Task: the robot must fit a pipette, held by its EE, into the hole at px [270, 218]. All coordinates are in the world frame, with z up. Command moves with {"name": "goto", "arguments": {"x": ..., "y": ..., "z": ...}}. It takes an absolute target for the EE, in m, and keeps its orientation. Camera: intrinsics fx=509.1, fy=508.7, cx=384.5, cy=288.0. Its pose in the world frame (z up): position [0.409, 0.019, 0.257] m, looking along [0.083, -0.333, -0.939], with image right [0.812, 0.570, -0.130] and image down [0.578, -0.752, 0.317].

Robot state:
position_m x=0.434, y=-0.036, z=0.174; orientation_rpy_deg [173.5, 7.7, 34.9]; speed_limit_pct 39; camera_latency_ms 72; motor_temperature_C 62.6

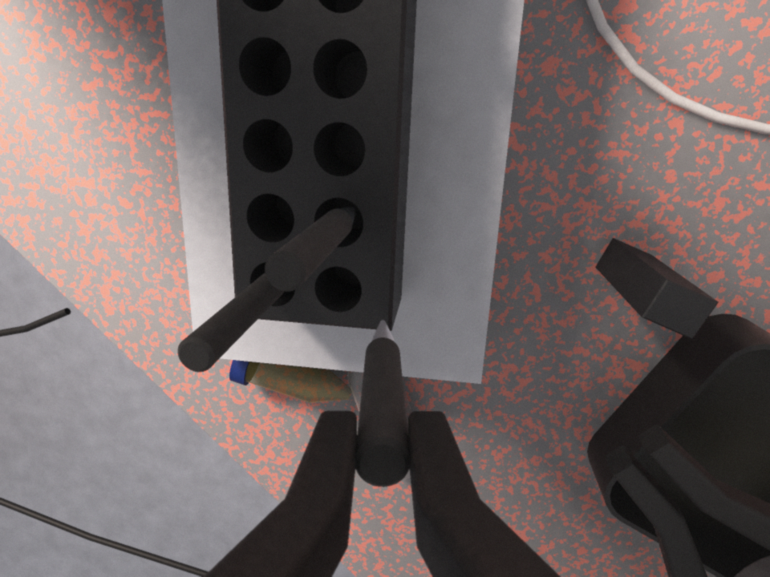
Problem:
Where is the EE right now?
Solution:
x=0.434, y=-0.036, z=0.174

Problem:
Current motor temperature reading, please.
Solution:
62.6 C
